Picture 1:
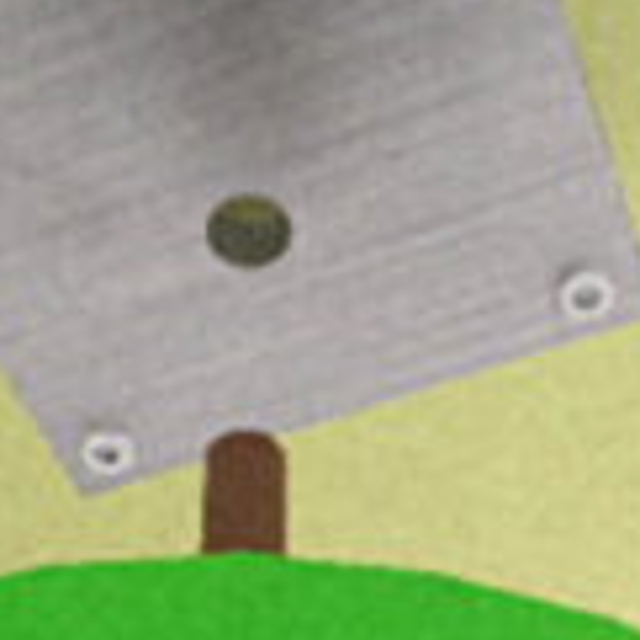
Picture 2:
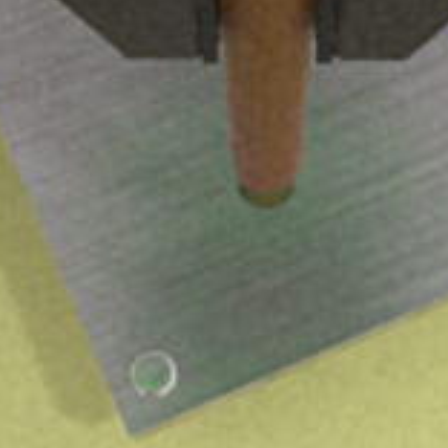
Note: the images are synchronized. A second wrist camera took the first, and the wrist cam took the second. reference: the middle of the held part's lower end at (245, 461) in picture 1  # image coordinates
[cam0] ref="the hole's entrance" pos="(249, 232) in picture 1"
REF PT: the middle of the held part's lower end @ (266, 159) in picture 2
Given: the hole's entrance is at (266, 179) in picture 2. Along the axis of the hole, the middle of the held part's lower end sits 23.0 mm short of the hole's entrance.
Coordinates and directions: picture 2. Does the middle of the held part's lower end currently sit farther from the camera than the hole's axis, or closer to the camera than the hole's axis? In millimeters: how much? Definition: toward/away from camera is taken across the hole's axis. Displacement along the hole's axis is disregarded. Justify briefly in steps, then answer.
Picture 2: tip at (266, 159), hole at (266, 179)
Picture 1: tip at (245, 461), hole at (249, 232)
Let g be the gap along the axis, d the offset away from picture 2's camera, and s the offset to the right in picture 2
s ≈ 0.1 mm
In picture 2 it looks 2.0 mm out along the axis: 0.34 g + 0.94 d = 2.0
In picture 1 it looks 18.1 mm out along the axis: 0.56 g - 0.83 d = 18.1
Solving: g = 23.1 mm, d = -6.2 mm
So: 6.2 mm closer
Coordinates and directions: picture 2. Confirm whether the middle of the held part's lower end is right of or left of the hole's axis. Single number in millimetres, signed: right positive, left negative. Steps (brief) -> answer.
Tip at (266, 159), hole at (266, 179)
Gap along the axis ≈ 23.0 mm
Pushed straight in, it lands at (266, 228)
Its miss has a component of 0.6 px right
Scale that way ≈ 8.13 px/mm
Offset = 0.6 / 8.13 = 0.1 mm
So: 0.1
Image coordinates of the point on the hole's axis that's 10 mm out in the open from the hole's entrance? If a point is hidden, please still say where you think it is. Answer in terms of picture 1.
(247, 301)
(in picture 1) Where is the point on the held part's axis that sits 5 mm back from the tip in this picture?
(244, 503)
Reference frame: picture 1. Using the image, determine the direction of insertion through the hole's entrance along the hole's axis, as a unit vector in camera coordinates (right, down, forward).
[0.01, -0.71, 0.70]
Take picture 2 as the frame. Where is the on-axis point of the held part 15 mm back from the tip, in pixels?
(267, 93)
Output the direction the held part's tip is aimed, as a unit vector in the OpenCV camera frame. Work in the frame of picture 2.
[-0.01, 0.18, 0.98]
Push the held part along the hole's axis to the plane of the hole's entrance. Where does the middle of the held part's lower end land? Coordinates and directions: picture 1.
(248, 291)
